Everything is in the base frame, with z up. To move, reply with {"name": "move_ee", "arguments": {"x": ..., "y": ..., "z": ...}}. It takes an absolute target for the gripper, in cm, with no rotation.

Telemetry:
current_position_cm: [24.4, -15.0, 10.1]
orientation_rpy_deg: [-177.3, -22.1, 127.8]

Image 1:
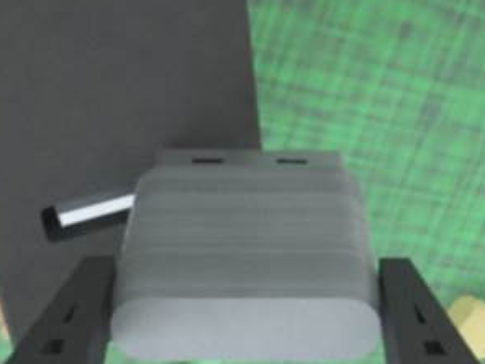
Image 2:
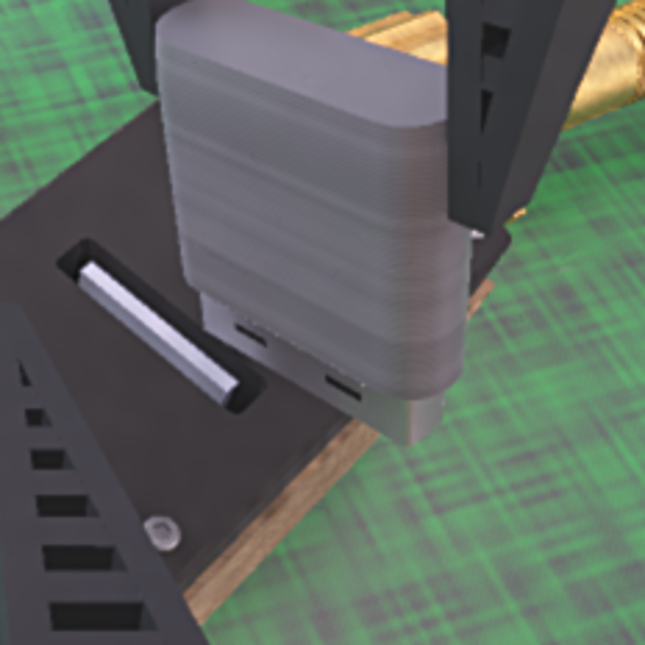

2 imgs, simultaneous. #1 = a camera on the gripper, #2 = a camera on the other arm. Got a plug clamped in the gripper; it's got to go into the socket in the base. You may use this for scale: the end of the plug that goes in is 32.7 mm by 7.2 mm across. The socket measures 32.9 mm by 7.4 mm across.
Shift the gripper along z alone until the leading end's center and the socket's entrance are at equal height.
{"name": "move_ee", "arguments": {"x": 24.4, "y": -15.0, "z": 9.4}}
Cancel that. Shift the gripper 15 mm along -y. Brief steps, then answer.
Now at [24.4, -15.0, 10.1]
Move by [0.0, -1.5, 0.0]
x: 24.4 + 0.0 = 24.4
y: -15.0 - 1.5 = -16.5
z: 10.1 + 0.0 = 10.1
Answer: {"name": "move_ee", "arguments": {"x": 24.4, "y": -16.5, "z": 10.1}}
